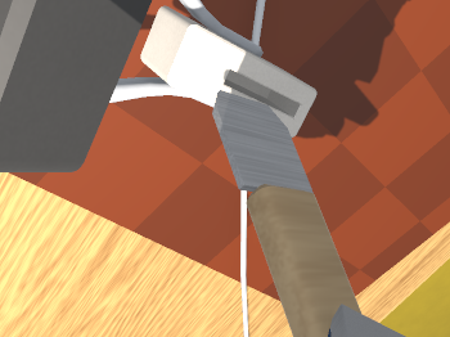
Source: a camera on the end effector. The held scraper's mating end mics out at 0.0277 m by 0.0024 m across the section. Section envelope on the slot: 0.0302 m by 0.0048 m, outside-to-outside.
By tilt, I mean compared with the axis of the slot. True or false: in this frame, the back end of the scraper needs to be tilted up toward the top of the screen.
True

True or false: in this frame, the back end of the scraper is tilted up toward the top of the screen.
False

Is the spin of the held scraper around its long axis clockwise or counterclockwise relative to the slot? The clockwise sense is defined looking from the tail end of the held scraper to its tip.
Counterclockwise

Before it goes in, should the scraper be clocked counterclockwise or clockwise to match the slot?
clockwise

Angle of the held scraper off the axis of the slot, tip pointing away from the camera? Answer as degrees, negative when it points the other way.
-15

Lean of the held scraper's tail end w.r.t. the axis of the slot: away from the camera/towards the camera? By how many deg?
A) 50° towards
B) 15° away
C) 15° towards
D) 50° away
B

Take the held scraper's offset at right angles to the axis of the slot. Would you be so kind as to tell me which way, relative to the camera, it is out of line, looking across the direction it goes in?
Toward the camera

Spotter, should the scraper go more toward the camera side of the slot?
No

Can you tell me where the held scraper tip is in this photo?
[243, 99]

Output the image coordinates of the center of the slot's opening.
[264, 95]

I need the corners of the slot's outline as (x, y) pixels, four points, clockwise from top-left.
[230, 69], [301, 104], [294, 117], [224, 84]

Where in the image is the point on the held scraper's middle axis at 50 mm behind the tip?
[300, 249]

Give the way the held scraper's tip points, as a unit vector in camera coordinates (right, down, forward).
[-0.33, -0.90, 0.29]

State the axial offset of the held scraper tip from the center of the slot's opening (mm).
12 mm

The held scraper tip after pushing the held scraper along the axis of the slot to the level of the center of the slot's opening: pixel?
[226, 86]

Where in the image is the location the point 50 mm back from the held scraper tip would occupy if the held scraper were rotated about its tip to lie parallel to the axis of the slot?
[342, 171]

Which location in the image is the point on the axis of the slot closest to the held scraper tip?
[283, 107]
